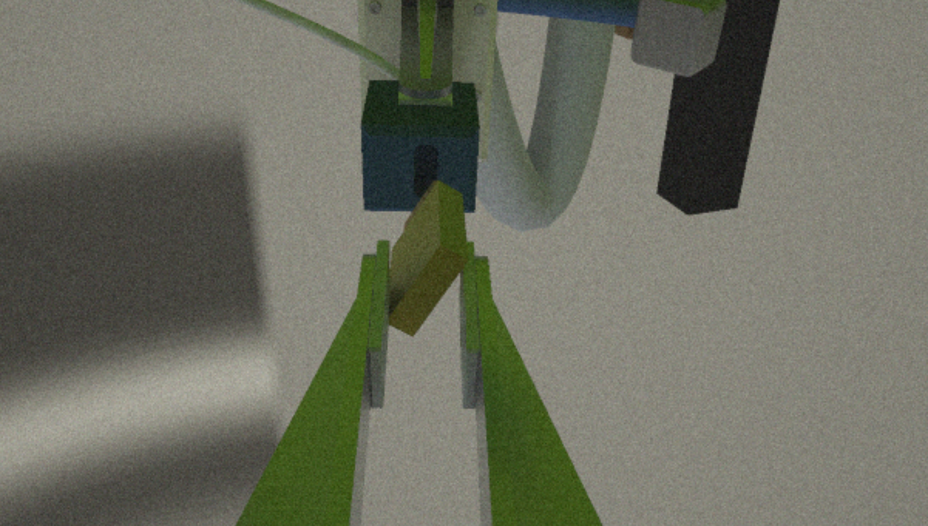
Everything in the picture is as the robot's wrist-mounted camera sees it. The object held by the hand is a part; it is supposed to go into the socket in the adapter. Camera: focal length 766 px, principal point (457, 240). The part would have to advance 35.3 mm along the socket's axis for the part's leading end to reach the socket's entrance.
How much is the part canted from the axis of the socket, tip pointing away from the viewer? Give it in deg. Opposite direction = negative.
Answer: +6
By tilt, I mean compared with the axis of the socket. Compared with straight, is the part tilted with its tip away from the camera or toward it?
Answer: It's tilted with its tip away from the camera.
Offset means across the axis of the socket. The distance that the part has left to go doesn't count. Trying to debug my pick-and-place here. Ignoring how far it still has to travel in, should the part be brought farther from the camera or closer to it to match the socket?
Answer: Farther
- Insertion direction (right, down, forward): [-0.02, -0.54, 0.84]
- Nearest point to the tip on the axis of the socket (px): (424, 241)
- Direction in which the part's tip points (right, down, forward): [-0.03, -0.46, 0.89]
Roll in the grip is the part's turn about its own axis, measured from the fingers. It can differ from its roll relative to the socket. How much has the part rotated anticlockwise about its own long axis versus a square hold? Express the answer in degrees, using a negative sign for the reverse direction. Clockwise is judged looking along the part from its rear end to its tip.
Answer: -31
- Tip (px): (426, 206)
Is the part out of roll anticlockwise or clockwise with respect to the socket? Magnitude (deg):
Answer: Clockwise, 31°
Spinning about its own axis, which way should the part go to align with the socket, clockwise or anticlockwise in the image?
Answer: It should go anticlockwise.
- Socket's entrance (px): (425, 171)
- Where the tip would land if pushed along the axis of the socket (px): (427, 140)
